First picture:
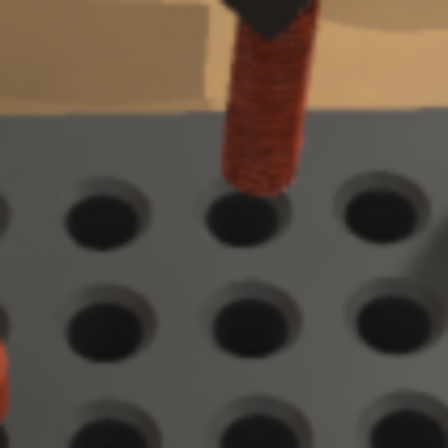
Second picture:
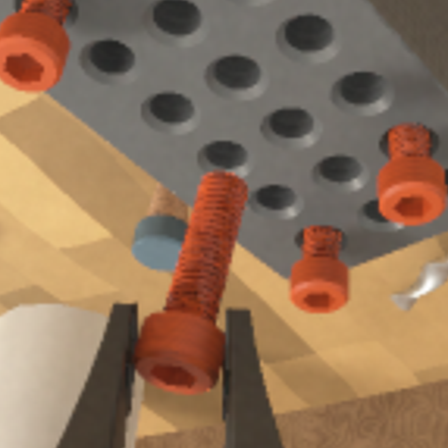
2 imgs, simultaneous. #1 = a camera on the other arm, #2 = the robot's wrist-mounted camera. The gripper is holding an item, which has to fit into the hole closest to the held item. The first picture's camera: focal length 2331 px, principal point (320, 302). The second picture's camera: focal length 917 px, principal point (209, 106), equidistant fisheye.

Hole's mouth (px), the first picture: (250, 320)
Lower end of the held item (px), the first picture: (258, 171)
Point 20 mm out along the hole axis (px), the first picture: (255, 225)
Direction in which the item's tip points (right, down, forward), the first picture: [-0.11, 0.70, 0.71]
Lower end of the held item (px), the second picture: (224, 185)
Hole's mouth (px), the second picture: (236, 78)
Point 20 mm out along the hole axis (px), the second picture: (228, 145)
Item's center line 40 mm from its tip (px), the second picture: (177, 360)
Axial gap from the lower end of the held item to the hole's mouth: 31 mm
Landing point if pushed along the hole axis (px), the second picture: (237, 78)
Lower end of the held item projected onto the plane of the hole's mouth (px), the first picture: (250, 321)

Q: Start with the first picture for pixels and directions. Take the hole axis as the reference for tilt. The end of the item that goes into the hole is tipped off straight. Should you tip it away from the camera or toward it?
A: away

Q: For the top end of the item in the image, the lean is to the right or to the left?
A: right
